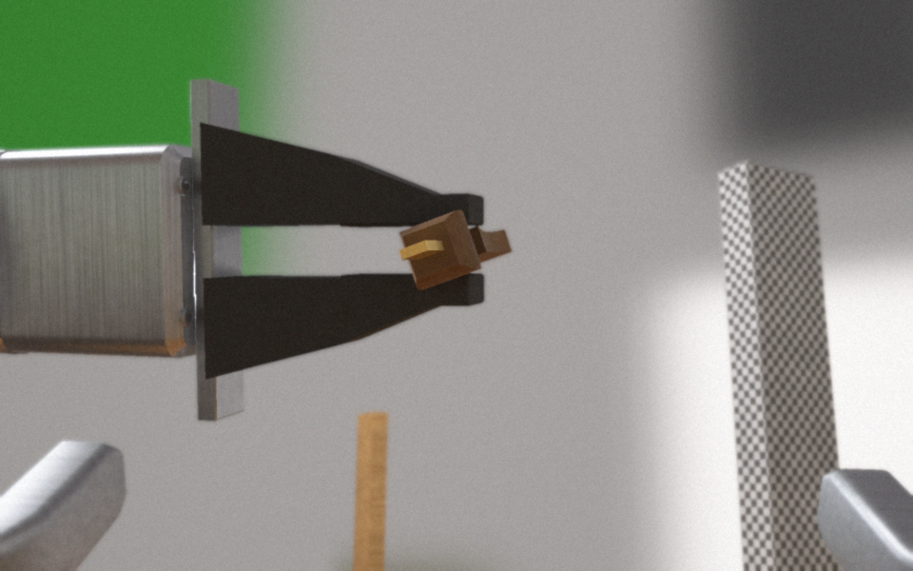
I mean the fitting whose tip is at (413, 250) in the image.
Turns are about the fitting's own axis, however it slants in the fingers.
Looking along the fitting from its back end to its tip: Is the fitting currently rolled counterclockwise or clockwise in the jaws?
clockwise

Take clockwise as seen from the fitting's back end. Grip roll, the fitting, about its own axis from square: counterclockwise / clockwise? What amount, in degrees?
clockwise, 19°

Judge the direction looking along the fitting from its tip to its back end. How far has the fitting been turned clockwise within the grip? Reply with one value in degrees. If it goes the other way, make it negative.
-19

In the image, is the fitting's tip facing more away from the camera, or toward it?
toward

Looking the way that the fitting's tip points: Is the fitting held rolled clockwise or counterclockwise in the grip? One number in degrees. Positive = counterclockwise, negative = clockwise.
-19
